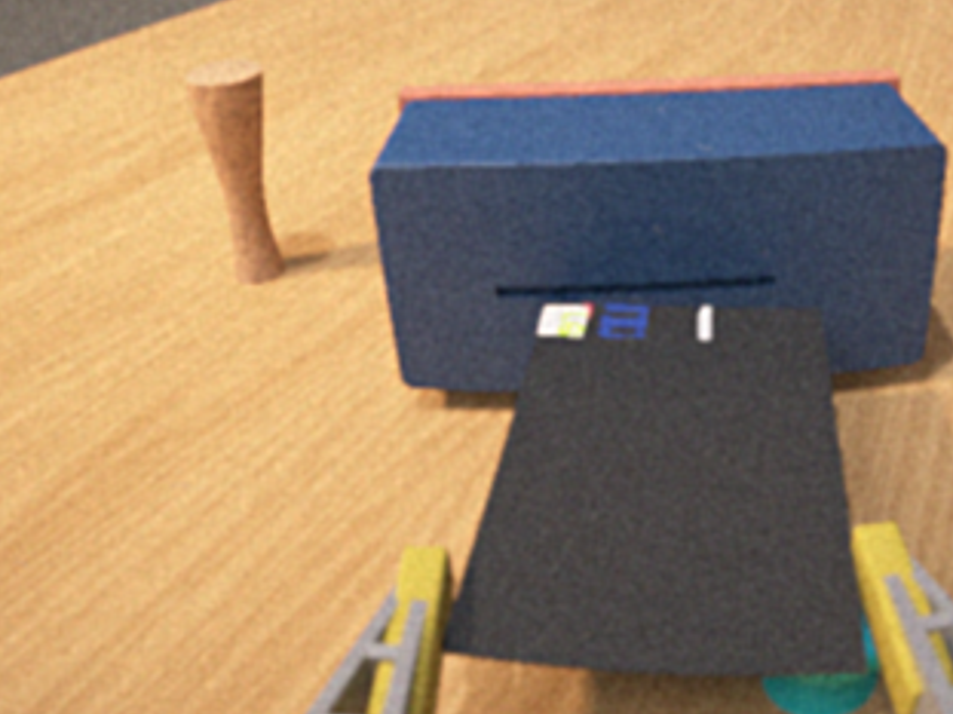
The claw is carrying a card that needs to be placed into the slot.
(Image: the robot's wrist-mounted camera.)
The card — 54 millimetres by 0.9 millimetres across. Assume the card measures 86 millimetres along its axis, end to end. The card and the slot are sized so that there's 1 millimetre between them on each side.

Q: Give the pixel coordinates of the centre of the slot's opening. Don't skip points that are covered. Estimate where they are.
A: [635, 289]
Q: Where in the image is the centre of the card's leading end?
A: [682, 308]
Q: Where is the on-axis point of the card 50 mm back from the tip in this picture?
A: [667, 484]
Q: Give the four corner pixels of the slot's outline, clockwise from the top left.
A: [495, 286], [775, 275], [774, 287], [496, 298]
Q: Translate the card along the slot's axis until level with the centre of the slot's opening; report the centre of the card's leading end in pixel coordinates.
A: [681, 298]
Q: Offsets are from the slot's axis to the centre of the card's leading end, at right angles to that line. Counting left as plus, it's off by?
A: -8.8 mm
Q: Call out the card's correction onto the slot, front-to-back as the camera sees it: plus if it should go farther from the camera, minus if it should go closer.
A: -3.5 mm
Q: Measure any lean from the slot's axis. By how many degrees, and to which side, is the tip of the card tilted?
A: 7° to the right
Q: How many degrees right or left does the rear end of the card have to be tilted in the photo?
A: 7° right.
